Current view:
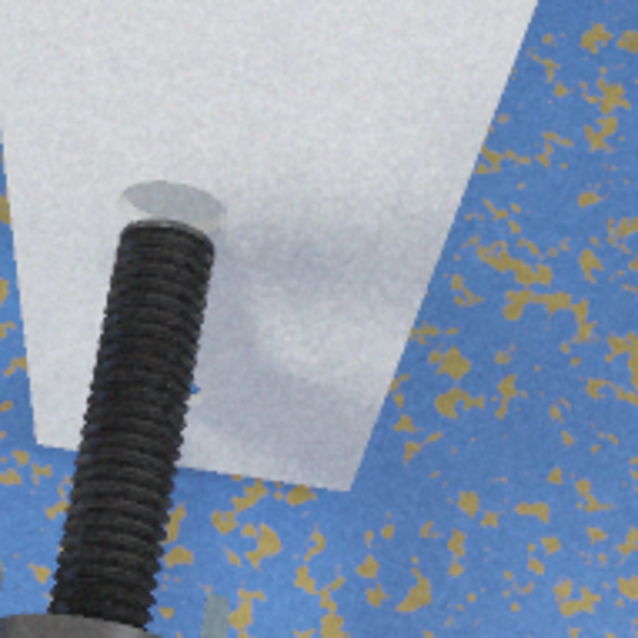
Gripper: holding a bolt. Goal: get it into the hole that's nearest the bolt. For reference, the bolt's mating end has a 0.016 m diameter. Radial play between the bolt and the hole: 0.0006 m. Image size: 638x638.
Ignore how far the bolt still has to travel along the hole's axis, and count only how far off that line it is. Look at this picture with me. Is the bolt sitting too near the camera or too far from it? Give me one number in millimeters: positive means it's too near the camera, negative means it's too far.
-3.7 mm
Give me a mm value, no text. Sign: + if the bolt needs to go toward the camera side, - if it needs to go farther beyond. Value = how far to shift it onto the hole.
3.7
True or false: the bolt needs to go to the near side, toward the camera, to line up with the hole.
True
